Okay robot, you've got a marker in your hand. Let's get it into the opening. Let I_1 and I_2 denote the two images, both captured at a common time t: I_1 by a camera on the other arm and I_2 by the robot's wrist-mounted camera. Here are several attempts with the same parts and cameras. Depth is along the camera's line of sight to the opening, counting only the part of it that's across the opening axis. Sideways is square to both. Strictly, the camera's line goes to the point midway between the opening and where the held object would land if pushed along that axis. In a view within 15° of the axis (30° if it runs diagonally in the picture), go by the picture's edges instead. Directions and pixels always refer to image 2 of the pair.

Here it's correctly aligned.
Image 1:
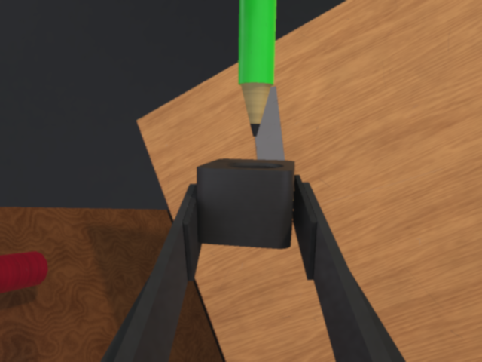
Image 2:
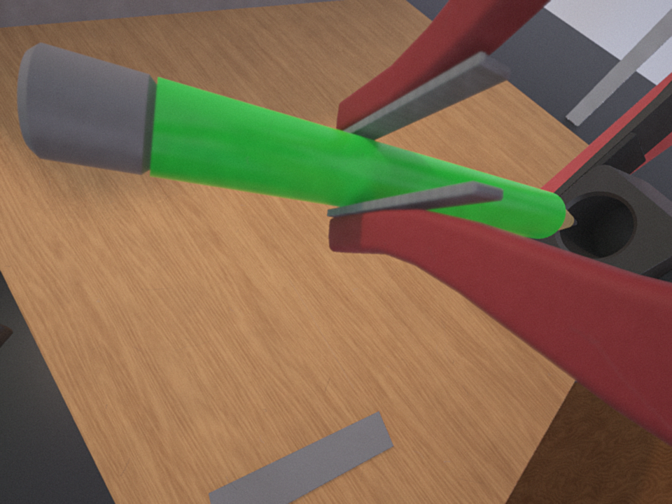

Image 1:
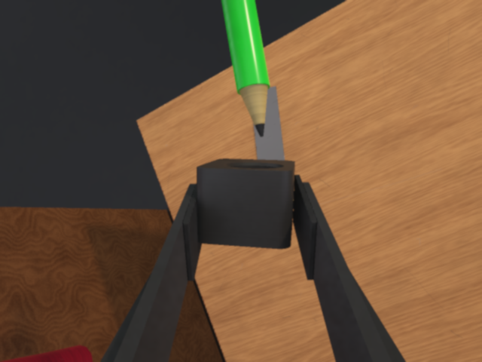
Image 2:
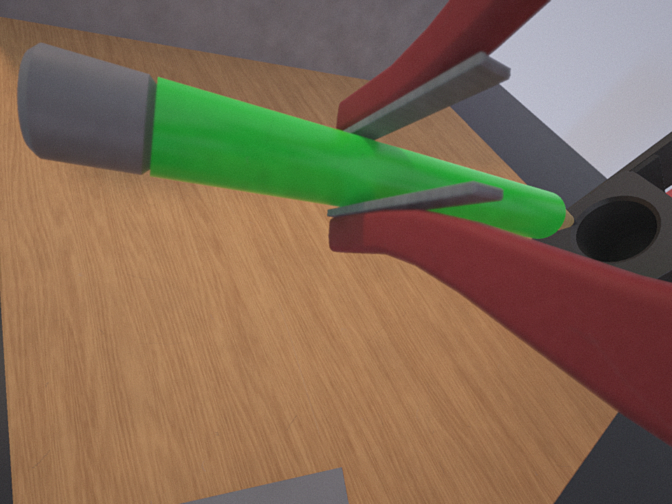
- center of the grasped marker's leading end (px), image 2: (574,222)
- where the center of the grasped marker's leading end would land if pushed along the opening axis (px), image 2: (591,236)

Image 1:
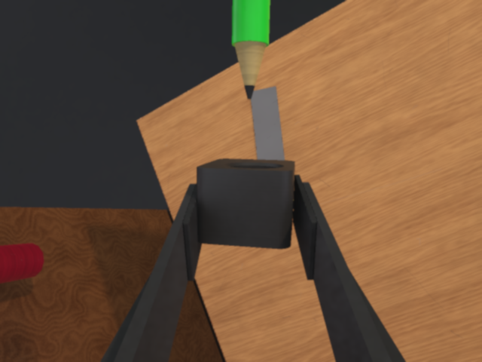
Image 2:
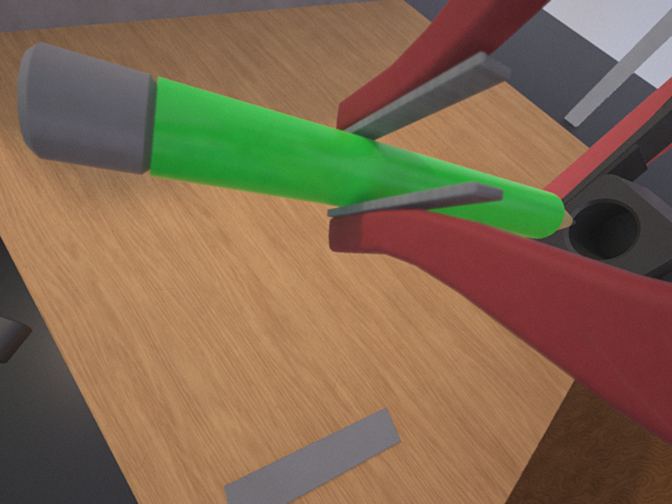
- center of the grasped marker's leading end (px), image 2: (573,222)
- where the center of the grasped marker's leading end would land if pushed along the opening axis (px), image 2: (609,231)

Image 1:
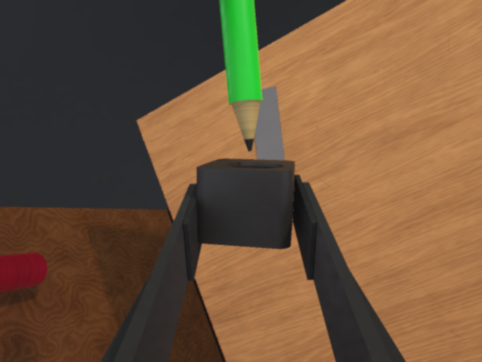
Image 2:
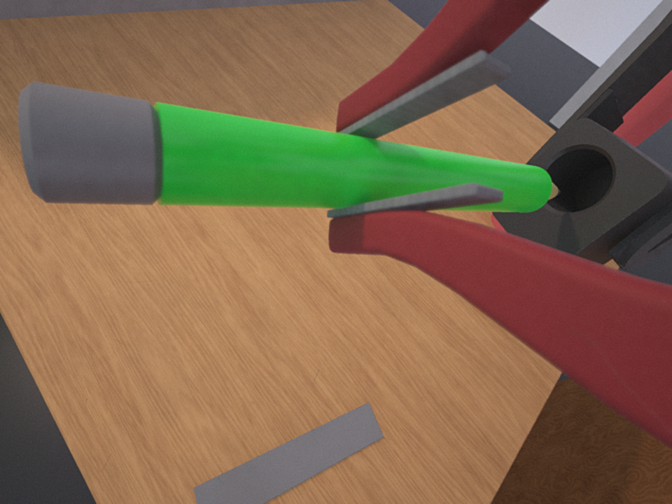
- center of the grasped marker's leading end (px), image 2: (558,192)
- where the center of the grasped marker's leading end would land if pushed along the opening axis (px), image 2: (566,194)
